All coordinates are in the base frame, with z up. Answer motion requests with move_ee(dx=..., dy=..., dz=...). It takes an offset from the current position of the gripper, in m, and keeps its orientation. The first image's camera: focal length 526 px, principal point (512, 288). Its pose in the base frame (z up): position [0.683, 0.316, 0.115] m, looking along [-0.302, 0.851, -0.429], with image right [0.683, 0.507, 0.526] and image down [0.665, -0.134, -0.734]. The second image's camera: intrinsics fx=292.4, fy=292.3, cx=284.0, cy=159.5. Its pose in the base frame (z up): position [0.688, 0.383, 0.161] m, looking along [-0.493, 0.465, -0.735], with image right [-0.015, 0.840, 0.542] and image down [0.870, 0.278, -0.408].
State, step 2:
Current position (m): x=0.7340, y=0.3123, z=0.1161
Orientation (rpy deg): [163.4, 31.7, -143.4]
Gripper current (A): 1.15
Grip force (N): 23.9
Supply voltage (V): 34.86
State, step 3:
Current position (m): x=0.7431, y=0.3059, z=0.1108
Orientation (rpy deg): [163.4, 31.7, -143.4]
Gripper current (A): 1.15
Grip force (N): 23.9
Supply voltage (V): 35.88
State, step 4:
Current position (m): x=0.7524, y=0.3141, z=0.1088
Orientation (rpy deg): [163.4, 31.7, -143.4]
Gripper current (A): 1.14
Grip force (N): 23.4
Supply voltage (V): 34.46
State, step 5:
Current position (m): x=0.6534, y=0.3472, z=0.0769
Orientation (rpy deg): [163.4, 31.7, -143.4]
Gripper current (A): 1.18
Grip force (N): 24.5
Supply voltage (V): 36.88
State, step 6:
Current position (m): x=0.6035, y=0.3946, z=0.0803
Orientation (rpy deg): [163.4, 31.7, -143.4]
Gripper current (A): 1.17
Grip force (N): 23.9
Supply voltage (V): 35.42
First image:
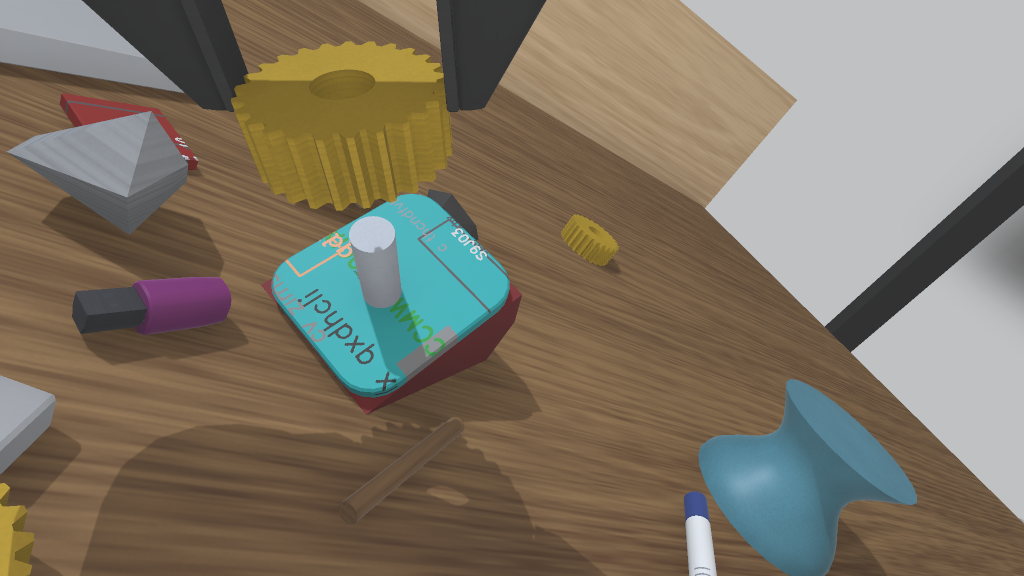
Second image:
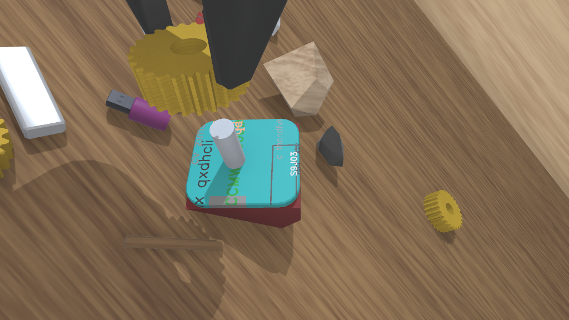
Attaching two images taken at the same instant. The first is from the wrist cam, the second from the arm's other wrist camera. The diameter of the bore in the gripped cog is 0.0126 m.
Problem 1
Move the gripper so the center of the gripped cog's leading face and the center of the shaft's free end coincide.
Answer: move_ee(dx=-0.0020, dy=0.0202, dz=-0.0257)
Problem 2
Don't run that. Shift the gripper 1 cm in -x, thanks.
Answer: move_ee(dx=-0.0100, dy=0.0000, dz=0.0000)
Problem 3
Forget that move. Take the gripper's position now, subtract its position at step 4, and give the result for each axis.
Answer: x=-0.1489, y=0.0805, z=-0.0285
